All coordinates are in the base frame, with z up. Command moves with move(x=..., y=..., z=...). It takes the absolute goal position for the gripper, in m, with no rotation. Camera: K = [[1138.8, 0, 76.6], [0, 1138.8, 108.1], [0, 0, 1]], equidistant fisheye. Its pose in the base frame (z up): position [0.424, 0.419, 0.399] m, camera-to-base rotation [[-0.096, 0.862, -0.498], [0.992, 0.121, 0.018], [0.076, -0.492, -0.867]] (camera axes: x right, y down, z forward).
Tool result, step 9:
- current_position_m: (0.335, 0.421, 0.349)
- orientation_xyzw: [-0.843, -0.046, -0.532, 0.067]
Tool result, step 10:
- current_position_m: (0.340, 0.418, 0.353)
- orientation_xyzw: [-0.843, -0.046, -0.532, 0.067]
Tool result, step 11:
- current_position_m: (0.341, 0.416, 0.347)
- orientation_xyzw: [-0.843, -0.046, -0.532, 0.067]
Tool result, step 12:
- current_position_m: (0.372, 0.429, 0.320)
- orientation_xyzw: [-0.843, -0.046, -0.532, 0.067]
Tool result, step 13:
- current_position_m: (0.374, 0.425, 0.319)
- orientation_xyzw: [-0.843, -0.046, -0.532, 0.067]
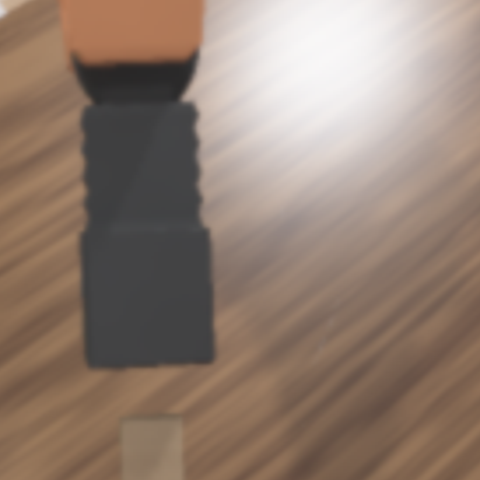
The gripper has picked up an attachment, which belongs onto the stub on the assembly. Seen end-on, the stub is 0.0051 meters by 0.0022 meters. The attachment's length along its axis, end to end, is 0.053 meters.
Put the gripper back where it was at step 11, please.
move(x=0.341, y=0.416, z=0.347)
